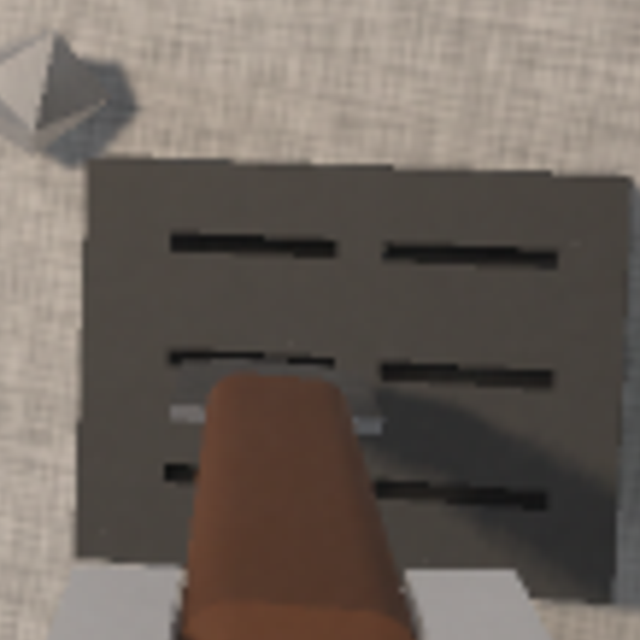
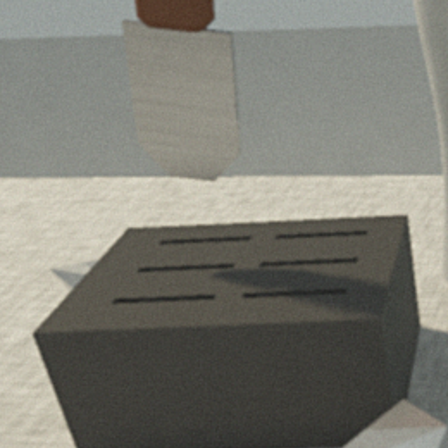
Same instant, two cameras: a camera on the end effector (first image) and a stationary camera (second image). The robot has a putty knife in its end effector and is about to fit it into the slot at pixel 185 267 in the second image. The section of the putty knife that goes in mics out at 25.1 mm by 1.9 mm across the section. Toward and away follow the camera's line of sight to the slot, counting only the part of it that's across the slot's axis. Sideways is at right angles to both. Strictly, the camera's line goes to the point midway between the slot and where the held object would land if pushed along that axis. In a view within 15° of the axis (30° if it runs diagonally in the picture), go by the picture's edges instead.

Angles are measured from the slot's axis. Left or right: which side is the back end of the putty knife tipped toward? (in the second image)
Right

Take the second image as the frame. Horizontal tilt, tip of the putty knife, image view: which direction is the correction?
Right

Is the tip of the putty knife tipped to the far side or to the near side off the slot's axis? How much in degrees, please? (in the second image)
6° to the far side

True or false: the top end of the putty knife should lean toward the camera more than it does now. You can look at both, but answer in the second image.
False
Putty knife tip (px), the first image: (272, 364)
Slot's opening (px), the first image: (249, 362)
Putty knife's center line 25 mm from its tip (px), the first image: (275, 400)
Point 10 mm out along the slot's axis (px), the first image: (239, 370)
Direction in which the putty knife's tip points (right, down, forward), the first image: [0.04, -0.08, 1.00]
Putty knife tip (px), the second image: (193, 178)
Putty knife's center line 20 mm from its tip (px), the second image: (184, 99)
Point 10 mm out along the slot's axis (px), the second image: (176, 232)
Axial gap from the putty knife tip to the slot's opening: 23 mm
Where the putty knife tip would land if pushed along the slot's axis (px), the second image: (213, 261)
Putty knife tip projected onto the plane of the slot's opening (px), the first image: (292, 345)

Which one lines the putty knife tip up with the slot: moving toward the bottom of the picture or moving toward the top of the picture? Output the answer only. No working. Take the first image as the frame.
Down

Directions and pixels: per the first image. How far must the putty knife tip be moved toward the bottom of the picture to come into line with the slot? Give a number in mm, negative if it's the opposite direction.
3
